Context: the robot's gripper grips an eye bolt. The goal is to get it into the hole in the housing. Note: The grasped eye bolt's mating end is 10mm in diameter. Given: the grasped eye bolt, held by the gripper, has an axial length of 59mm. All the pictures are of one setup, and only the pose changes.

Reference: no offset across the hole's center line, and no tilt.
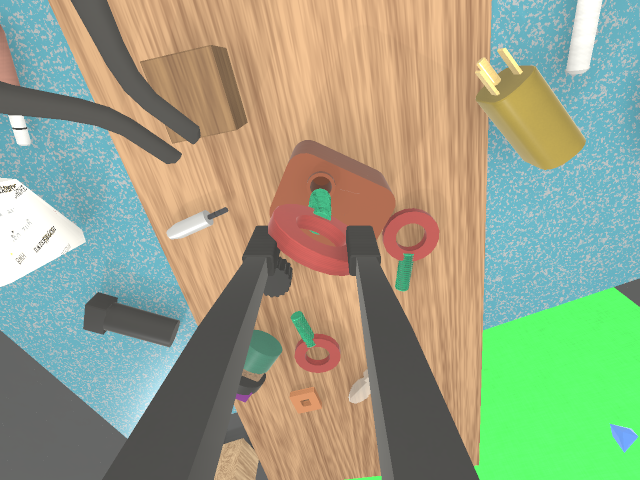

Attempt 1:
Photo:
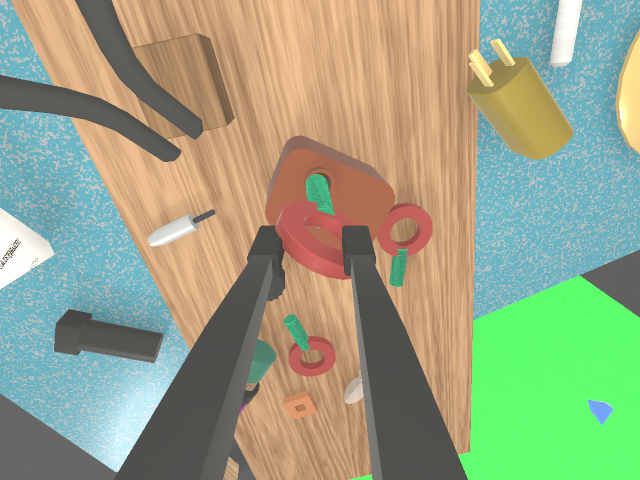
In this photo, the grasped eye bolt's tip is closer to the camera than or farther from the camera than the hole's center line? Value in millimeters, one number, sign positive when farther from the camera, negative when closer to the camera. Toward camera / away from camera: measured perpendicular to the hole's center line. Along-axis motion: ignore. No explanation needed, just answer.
-4
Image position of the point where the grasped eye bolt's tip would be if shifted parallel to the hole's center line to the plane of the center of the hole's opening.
(314, 176)

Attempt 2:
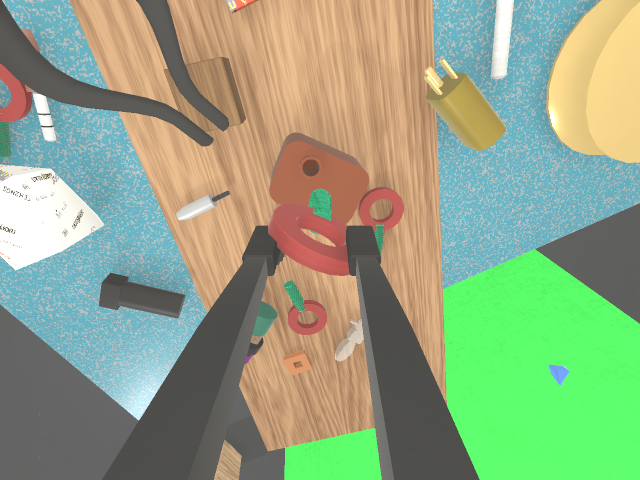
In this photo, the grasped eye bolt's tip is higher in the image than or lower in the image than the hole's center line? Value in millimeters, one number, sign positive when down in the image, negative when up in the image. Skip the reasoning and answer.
-3
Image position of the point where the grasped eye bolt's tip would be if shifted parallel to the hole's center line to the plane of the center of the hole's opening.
(311, 163)

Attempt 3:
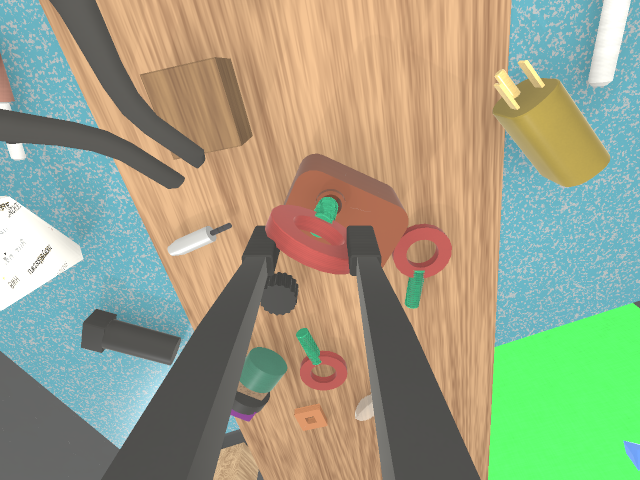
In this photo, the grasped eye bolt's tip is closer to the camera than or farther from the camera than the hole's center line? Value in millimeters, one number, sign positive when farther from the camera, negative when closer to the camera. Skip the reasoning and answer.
-1
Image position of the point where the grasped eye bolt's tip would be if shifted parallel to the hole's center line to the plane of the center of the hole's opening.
(327, 203)
